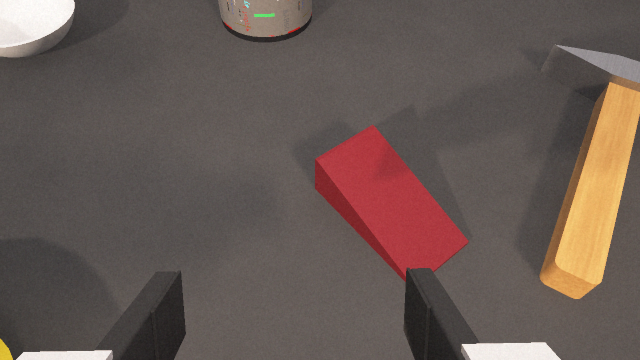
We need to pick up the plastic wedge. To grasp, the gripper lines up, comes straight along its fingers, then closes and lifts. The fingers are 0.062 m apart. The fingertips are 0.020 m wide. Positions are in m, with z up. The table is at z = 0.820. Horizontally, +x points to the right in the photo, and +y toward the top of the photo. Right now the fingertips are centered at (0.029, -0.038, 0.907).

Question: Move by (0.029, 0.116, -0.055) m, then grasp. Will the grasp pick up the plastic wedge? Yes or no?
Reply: No

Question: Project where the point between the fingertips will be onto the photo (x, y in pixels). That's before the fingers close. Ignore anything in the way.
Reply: (359, 133)

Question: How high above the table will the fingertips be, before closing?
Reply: 0.032 m

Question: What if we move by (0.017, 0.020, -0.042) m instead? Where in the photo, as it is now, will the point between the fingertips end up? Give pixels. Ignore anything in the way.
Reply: (344, 292)

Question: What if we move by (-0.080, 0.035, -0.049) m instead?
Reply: (109, 263)

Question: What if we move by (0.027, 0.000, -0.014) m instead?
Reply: (384, 319)

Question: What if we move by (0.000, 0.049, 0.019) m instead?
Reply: (298, 127)

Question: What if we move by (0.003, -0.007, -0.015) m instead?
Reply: (306, 342)

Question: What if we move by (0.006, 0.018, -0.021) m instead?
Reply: (315, 273)

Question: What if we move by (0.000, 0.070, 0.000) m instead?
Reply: (301, 121)
